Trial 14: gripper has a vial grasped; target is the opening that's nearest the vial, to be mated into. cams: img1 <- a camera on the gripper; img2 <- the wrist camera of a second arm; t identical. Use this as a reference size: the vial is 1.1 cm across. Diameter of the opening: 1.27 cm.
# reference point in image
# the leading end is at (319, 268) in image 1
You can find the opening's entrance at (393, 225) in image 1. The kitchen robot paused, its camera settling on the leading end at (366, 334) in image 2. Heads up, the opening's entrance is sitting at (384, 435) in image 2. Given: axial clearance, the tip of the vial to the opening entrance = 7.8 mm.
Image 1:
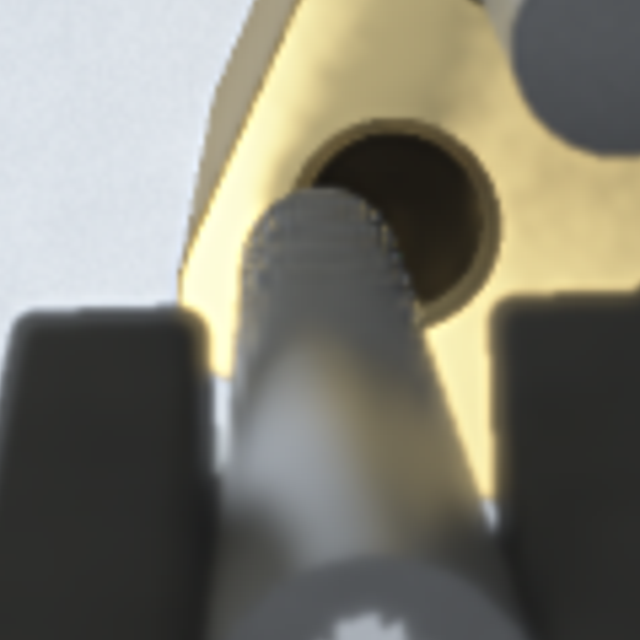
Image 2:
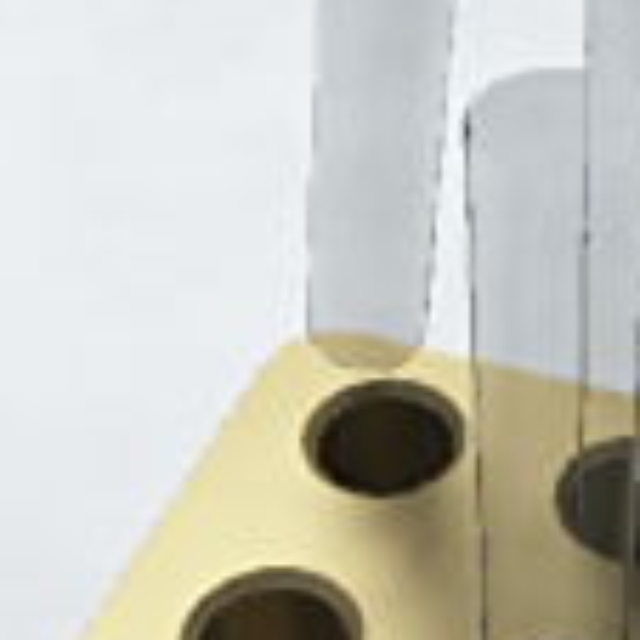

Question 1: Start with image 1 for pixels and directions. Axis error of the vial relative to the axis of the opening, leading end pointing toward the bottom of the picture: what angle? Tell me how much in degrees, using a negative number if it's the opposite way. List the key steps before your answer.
Leading end at (319, 268)
50 mm back along its center line: (336, 411)
If it were straight, that would be at (321, 522)
The difference has a component of 109.3 px toward the top of the picture
At about 20.2 px/mm, that's 109.3 / 20.2 = 5.4 mm
Its rear end leans asin(5.4 / 50) = 6° that way, so its leading end points toward the bottom of the picture
Answer: 6

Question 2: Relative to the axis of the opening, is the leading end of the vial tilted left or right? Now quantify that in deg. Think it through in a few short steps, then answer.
Leading end at (319, 268)
50 mm back along its center line: (336, 411)
If it were straight, that would be at (321, 522)
The difference has a component of 15.8 px right
At about 20.14 px/mm, that's 15.8 / 20.14 = 0.8 mm
Its rear end leans asin(0.8 / 50) = 1° that way, so its leading end points left
Answer: left, 1°

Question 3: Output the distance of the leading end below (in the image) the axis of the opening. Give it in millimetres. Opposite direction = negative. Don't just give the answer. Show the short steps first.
Leading end at (319, 268), opening at (393, 225)
Gap along the axis ≈ 7.8 mm
Pushed straight in, it lands at (319, 240)
Its miss has a component of 15.8 px toward the bottom of the picture
Scale that way ≈ 14.24 px/mm
Offset = 15.8 / 14.24 = 1.1 mm
Answer: 1.1

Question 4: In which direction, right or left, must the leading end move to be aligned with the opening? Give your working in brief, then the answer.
Leading end at (319, 268), opening at (393, 225)
Gap along the axis ≈ 7.8 mm
Pushed straight in, it lands at (319, 240)
Its miss has a component of 74.8 px left
Scale that way ≈ 14.22 px/mm
Offset = 74.8 / 14.22 = 5.3 mm
Answer: right
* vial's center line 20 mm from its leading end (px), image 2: (376, 157)
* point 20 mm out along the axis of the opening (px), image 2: (370, 266)
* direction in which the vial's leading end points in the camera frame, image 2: [-0.09, 0.78, 0.62]
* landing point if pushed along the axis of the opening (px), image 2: (371, 396)

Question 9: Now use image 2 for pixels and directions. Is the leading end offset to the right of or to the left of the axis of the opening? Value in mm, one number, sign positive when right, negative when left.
-0.9

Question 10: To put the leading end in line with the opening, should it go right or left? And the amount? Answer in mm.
right, 0.9 mm
